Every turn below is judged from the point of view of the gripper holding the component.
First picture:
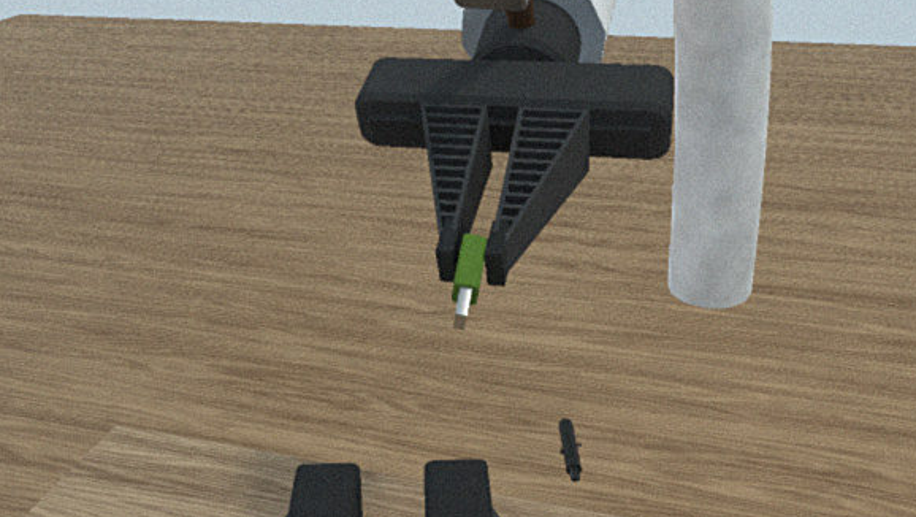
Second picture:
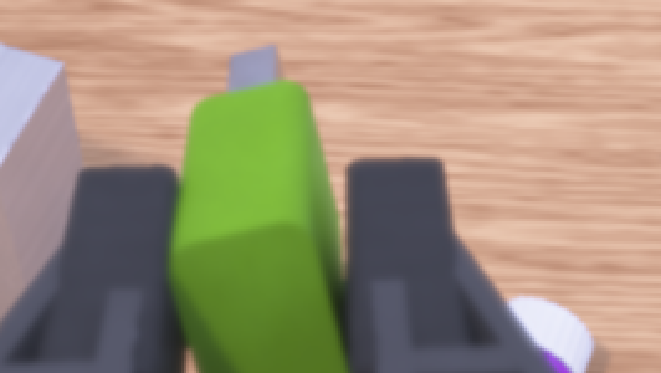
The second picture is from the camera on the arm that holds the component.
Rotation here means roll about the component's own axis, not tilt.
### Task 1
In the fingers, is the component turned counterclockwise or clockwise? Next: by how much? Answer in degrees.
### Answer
counterclockwise, 13°

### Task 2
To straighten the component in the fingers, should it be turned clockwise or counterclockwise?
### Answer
clockwise
